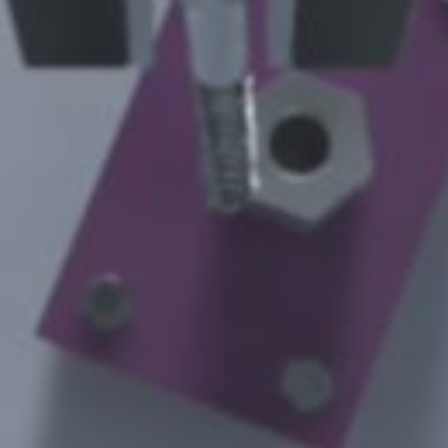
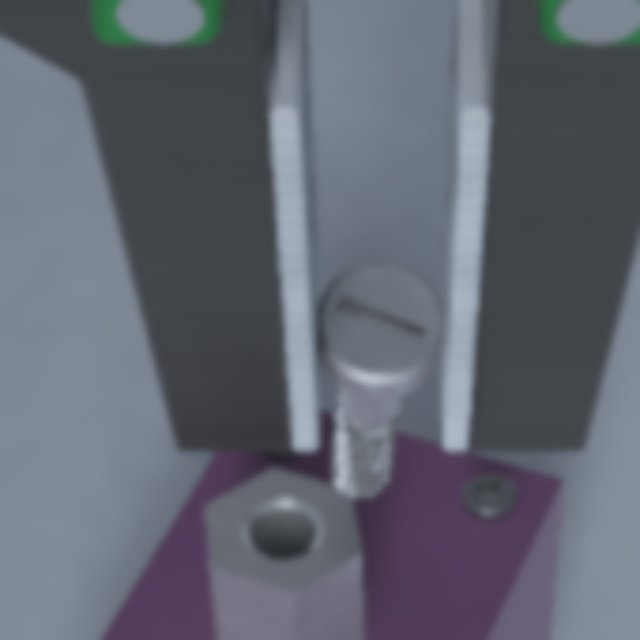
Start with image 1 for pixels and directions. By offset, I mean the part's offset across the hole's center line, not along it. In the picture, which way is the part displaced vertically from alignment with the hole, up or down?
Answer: Down
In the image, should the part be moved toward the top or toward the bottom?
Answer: Top
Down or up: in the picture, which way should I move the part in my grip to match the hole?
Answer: up
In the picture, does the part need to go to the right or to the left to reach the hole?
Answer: It needs to go to the right.
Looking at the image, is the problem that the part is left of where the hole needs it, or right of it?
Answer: It's left of it.
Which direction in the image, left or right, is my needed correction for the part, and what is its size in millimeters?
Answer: Right, 6.6 mm
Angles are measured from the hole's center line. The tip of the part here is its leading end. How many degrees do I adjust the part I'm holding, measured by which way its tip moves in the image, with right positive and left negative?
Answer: -2.8°
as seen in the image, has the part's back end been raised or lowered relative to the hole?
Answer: it's been raised.
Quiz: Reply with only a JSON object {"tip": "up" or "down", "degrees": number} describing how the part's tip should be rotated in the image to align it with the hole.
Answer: {"tip": "up", "degrees": 26.1}
